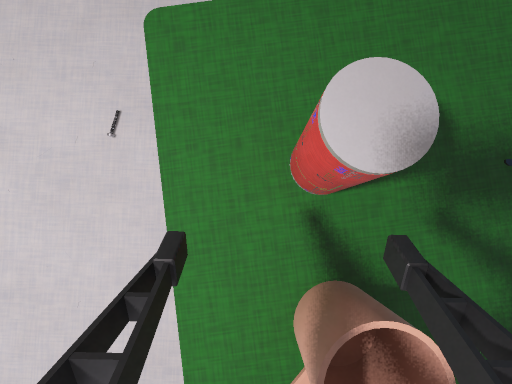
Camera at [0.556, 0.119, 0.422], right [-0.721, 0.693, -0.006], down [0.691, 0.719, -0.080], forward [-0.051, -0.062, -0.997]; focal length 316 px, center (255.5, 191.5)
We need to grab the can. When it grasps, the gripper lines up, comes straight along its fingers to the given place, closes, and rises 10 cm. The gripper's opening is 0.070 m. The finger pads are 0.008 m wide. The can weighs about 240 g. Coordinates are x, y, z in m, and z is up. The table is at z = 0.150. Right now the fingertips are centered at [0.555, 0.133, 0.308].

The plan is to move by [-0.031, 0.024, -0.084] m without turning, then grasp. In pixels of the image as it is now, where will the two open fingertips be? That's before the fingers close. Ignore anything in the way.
[280, 225] and [393, 227]

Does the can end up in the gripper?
No

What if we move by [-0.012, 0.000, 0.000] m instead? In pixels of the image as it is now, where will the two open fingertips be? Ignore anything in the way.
[212, 219] and [408, 222]

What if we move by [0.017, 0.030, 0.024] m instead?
[197, 375] and [458, 381]

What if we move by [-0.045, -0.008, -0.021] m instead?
[261, 152] and [424, 155]

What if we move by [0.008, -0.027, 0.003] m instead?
[116, 204] and [317, 207]

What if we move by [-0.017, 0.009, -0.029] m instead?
[243, 226] and [400, 229]

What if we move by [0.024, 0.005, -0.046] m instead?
[180, 276] and [321, 279]
